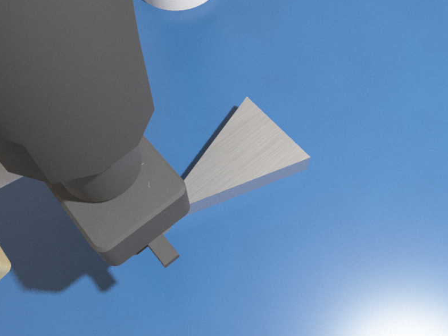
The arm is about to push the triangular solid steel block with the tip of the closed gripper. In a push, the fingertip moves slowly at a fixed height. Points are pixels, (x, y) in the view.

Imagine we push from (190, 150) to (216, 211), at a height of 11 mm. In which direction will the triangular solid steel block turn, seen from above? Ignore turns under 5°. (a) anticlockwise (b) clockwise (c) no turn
a
